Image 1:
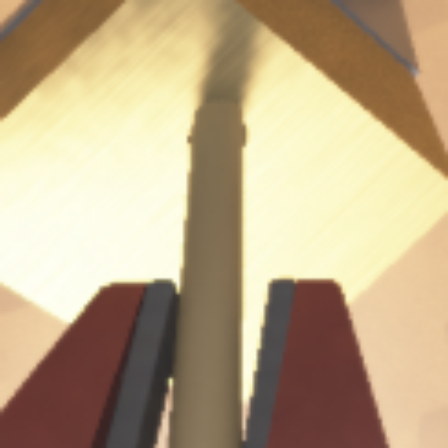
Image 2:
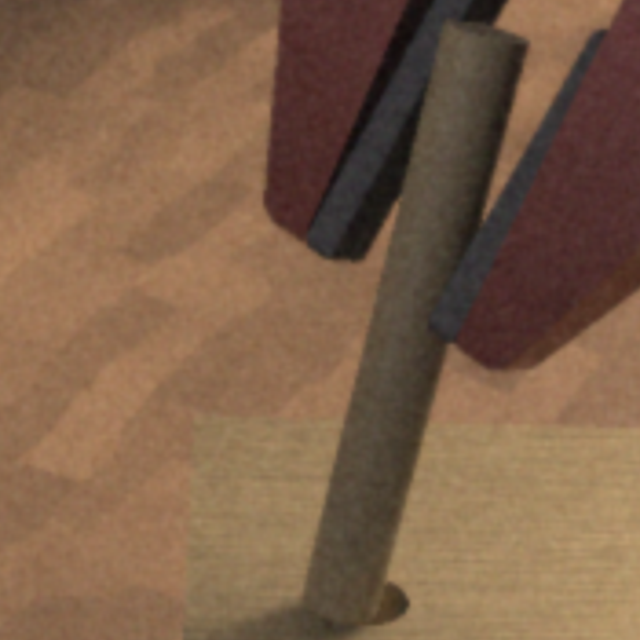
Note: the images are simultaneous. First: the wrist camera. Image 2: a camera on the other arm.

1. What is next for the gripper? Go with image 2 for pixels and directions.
Tilt the held pin's back end 9° left and 7° toward the camera, pivoting on its tip. Move the held pin 2 mm right and 2 mm away from the camera. Then push it straight in.
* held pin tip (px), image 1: [218, 120]
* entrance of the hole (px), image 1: [218, 137]
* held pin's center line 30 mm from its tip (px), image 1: [208, 371]
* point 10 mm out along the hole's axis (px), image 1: [220, 191]
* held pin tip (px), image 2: [339, 603]
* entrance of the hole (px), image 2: [364, 600]
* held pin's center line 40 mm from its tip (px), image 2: [481, 55]
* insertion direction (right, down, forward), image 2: [-0.08, 0.89, 0.45]
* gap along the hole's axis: 1 mm
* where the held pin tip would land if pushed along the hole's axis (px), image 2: [338, 614]
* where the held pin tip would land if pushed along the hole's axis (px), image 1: [218, 115]
